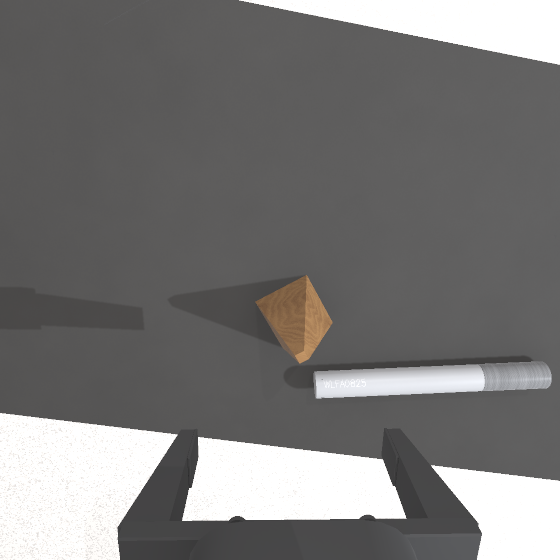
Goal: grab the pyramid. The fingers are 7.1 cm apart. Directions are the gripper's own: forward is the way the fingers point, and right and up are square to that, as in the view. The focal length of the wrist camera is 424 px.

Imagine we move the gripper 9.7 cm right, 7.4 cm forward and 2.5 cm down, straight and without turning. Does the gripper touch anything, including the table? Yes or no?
No

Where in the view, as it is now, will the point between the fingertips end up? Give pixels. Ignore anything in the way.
(451, 391)

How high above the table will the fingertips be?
2.3 cm

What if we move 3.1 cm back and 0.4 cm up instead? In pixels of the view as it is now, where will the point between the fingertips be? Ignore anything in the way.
(296, 497)

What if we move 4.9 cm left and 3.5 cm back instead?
(135, 519)

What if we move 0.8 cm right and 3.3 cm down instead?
(308, 510)

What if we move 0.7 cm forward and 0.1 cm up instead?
(290, 429)

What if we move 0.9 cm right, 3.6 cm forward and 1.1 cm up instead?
(307, 371)

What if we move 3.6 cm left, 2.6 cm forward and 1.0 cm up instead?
(206, 383)

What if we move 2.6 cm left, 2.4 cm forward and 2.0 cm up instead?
(226, 365)

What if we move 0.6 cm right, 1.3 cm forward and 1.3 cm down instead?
(302, 448)
